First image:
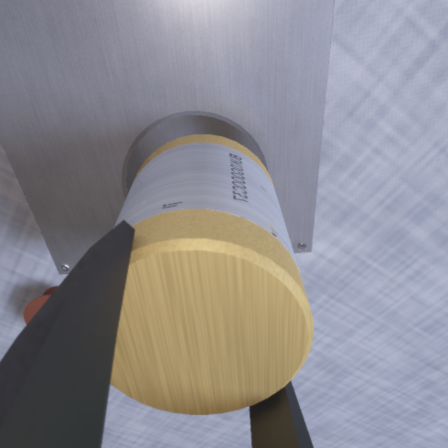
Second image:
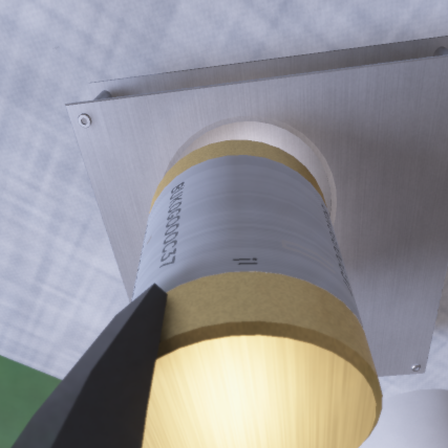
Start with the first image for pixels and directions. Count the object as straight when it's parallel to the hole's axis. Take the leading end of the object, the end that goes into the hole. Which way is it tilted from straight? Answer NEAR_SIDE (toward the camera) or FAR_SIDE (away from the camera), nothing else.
FAR_SIDE
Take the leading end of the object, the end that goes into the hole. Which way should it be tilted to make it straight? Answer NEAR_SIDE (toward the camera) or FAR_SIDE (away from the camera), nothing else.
NEAR_SIDE
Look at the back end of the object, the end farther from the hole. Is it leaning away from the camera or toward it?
Toward it
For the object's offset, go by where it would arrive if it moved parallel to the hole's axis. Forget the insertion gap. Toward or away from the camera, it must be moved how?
Toward the camera
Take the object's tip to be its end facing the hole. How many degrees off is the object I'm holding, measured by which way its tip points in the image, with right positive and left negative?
1.8°
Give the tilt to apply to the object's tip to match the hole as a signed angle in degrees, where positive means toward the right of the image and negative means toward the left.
-1.8°
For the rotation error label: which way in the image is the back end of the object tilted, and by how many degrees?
Left, 1.8°
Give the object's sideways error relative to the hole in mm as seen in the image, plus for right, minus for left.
+3.7 mm
